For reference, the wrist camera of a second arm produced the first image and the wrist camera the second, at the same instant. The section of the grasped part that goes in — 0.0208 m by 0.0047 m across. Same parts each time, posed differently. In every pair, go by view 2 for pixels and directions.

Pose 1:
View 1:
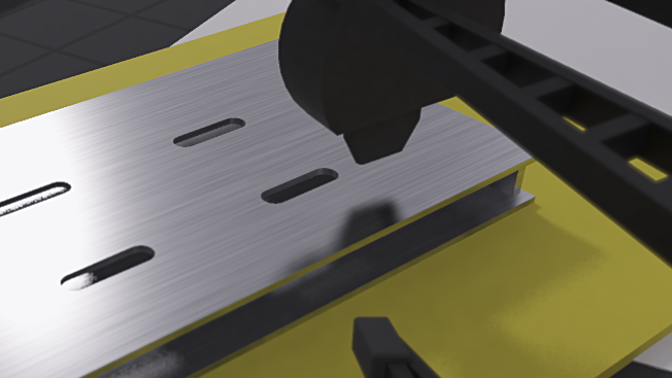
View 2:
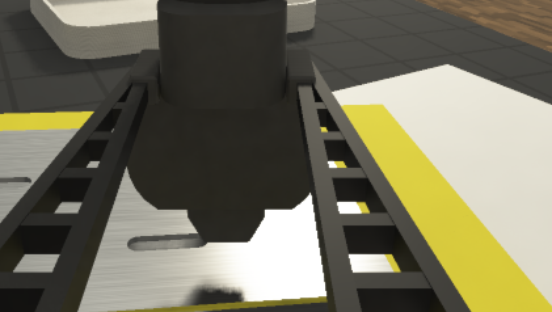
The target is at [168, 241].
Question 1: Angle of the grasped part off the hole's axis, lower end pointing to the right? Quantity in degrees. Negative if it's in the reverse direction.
2

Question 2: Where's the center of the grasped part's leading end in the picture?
[226, 238]

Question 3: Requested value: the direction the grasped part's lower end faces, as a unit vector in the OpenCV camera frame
[0.00, 0.94, 0.34]

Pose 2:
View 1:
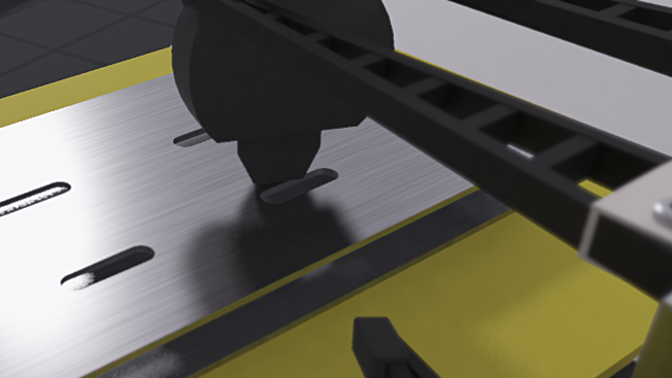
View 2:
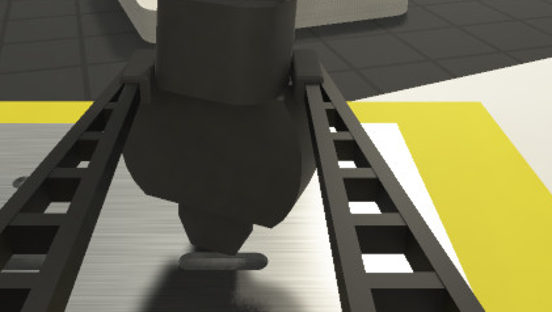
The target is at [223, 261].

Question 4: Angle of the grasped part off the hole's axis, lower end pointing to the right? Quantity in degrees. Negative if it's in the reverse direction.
-4

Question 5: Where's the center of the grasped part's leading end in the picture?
[213, 247]

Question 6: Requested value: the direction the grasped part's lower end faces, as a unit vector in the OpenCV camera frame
[-0.07, 0.97, 0.25]
